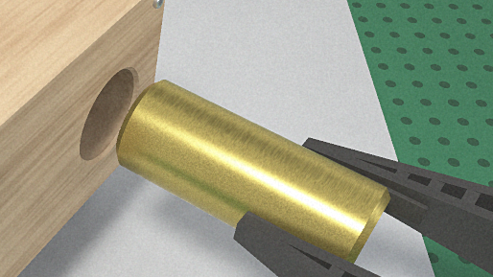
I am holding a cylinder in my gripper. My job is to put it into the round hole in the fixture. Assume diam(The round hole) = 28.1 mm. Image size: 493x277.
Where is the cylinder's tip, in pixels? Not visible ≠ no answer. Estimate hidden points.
[138, 120]
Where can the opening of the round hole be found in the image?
[110, 116]
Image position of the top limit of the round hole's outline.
[132, 71]
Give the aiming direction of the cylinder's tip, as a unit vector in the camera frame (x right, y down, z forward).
[-0.80, -0.46, 0.38]
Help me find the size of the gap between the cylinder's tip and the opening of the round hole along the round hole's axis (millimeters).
6.4
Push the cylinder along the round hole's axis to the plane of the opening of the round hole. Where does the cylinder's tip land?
[119, 111]
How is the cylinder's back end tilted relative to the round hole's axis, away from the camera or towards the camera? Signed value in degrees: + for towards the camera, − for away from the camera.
-2
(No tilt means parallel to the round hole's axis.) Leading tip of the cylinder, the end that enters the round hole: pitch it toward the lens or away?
Away
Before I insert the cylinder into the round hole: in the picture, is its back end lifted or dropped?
Dropped
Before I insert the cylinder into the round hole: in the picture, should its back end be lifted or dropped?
Lifted
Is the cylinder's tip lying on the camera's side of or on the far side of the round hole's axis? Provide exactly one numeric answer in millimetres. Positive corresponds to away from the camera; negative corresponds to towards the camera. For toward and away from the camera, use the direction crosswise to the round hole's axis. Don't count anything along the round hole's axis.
4.6
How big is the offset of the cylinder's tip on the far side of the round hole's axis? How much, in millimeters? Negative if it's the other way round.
4.6
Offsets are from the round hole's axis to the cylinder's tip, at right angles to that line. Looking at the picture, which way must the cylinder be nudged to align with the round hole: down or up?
Down
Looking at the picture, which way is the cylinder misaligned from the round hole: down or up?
Up
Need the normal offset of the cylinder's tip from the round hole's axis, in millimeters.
5.3
